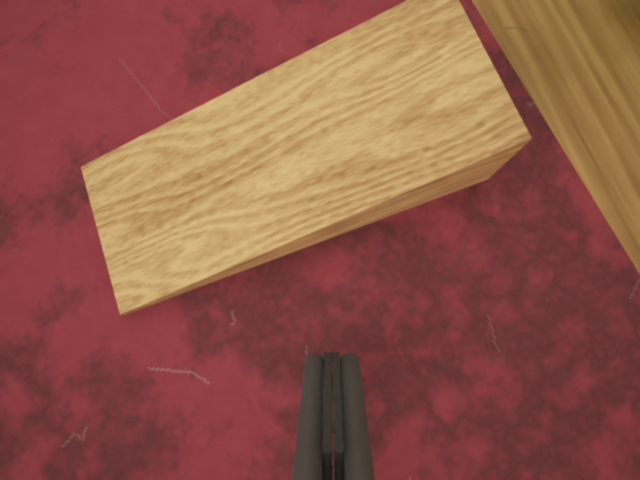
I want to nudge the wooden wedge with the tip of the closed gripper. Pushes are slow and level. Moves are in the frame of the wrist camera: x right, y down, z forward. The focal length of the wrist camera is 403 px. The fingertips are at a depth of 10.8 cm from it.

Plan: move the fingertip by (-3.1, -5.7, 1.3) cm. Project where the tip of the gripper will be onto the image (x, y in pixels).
(228, 167)

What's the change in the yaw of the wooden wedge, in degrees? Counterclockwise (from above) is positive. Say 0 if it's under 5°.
-30

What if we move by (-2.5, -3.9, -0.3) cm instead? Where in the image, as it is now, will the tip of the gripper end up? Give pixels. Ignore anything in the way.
(235, 225)

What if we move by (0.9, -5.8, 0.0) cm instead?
(364, 155)

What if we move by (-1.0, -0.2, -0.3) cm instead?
(294, 365)
